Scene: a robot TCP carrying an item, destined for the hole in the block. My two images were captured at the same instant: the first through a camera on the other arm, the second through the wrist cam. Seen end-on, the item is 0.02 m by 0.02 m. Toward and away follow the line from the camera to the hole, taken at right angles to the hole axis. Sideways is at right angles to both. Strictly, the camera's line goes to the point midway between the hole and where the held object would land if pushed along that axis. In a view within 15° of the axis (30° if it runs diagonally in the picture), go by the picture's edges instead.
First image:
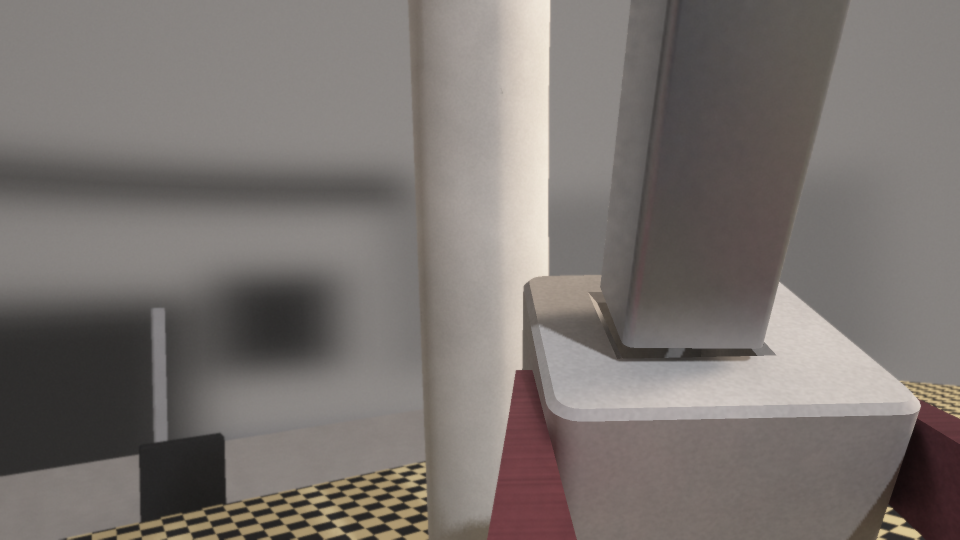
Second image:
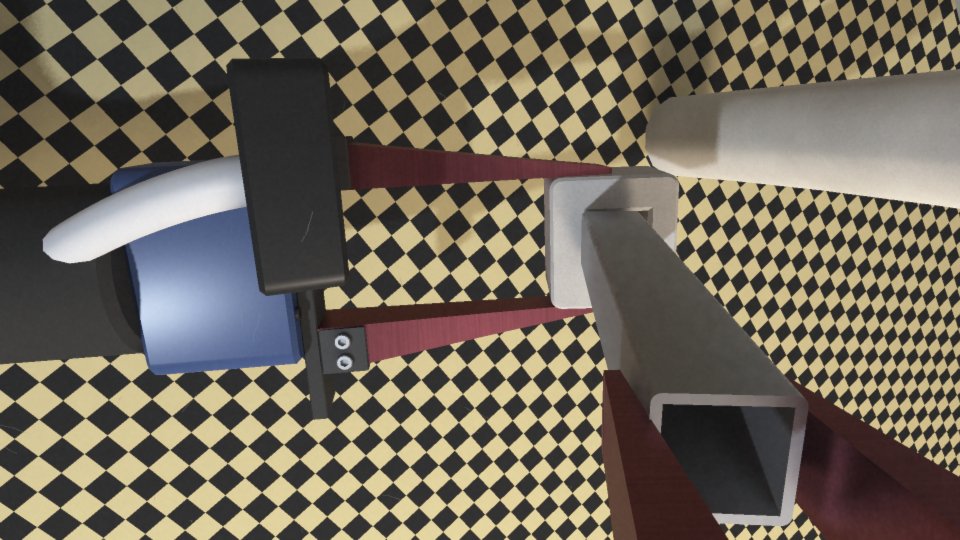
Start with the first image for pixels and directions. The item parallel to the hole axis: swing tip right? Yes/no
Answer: Yes
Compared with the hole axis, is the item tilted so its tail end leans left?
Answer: No
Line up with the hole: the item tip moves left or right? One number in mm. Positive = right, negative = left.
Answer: -0.2
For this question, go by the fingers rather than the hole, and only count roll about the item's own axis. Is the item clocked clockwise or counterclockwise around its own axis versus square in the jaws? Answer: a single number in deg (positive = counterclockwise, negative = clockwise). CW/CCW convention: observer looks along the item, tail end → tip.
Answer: 0
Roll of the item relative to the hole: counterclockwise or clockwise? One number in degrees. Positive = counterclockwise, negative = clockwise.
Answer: -1
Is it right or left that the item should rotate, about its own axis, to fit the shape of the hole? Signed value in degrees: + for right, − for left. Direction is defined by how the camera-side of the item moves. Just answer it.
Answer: 1
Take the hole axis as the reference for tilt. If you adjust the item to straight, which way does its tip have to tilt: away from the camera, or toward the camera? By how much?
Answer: Toward the camera, 2 degrees
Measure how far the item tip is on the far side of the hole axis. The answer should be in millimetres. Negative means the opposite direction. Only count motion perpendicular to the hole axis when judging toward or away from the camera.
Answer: -4.1
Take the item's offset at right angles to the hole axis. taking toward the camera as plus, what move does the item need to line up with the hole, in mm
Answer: -4.1 mm
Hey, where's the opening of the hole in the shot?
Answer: [671, 320]
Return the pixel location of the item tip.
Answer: [674, 312]
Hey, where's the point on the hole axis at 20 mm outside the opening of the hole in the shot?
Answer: [686, 202]
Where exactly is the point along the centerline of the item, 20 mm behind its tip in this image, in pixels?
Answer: [695, 189]
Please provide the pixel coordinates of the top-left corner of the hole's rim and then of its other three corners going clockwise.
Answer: [597, 295], [710, 292], [762, 350], [624, 353]
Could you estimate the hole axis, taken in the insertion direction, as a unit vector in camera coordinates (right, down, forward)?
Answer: [0.02, 0.92, 0.39]
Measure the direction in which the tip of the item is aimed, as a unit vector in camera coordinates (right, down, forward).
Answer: [0.00, 0.90, 0.44]
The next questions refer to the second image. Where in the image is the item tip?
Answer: [609, 239]
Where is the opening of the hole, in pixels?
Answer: [619, 240]
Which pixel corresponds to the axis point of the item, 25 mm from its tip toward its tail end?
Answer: [618, 257]
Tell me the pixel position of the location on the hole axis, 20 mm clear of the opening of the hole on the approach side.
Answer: [630, 252]
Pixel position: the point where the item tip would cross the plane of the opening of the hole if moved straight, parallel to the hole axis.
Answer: [608, 237]
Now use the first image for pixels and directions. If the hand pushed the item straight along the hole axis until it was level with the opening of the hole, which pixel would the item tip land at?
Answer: [671, 331]
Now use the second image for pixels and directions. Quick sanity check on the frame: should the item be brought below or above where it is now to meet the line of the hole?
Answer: Below
